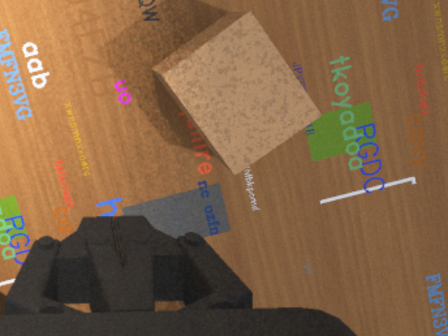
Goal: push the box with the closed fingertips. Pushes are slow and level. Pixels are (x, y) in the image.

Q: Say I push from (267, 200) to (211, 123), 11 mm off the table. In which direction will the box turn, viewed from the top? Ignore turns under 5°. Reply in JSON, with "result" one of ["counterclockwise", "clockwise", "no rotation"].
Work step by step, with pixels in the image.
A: In the image, it goes mostly up.
The center of mass is at (231, 90).
The push's line passes left of the center of mass.
Pushing up, left of the center of mass, turns it clockwise.
Answer: {"result": "clockwise"}
